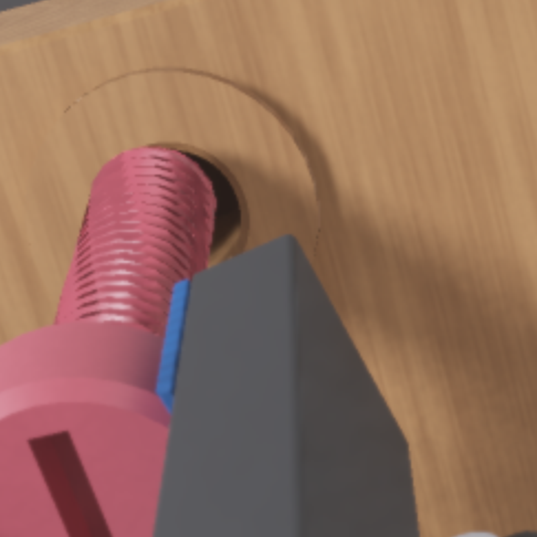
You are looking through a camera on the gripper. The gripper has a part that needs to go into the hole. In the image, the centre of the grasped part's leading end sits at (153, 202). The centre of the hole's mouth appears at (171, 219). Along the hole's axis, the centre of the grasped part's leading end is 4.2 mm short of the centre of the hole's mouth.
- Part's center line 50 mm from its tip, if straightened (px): (66, 357)
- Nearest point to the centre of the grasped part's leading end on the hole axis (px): (166, 230)
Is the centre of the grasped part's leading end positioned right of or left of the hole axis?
Left
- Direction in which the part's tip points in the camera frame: [0.00, -0.56, 0.83]
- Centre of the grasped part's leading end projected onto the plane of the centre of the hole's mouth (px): (158, 192)
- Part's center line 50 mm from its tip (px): (90, 505)
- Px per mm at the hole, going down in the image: 10.3
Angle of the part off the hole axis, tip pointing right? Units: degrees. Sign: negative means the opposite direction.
-1
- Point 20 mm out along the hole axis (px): (145, 271)
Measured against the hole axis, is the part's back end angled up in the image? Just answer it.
No
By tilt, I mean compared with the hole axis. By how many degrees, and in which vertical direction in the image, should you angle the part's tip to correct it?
13° down
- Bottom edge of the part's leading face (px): (157, 257)
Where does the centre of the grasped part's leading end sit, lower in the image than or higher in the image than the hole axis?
Higher
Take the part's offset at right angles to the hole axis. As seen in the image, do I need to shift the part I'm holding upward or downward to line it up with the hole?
downward
